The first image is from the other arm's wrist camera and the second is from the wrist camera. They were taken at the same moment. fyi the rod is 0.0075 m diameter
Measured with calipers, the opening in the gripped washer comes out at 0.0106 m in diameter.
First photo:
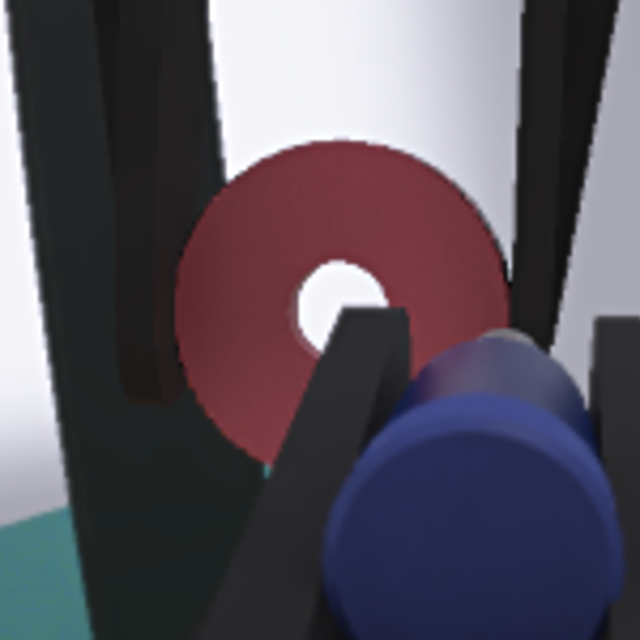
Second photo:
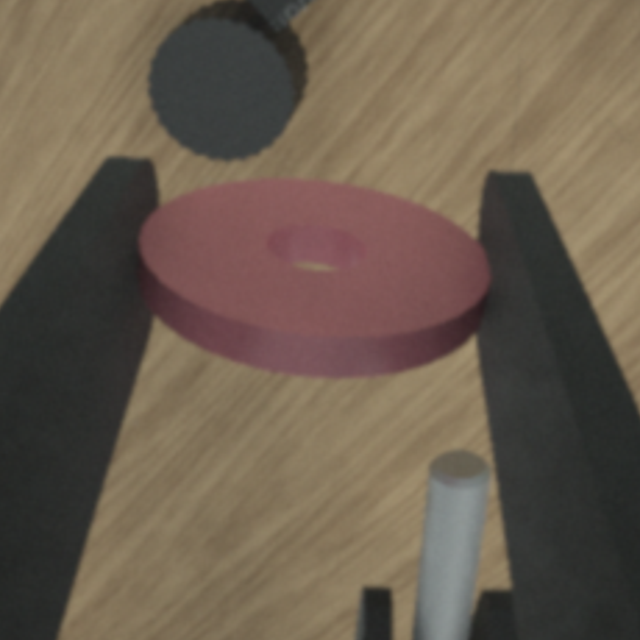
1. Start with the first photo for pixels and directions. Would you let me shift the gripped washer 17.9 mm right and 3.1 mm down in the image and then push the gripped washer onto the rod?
No. Tilt the gripped washer's tail end 4° left, pivoting on its leading end. Then make that move, and push it straight on.
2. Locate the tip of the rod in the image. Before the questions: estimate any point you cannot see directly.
(503, 369)
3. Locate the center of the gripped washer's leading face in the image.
(337, 313)
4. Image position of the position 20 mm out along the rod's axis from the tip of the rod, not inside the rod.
(507, 347)
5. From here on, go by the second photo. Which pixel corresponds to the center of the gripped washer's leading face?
(312, 286)
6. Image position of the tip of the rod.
(460, 464)
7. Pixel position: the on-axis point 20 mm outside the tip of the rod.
(476, 318)
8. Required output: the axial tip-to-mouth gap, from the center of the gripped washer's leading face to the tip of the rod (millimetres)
24.6
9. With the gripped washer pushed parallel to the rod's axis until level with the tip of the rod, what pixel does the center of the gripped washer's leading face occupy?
(307, 471)
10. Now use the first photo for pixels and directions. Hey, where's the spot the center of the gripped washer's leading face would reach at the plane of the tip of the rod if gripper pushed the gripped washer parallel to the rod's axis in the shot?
(306, 335)
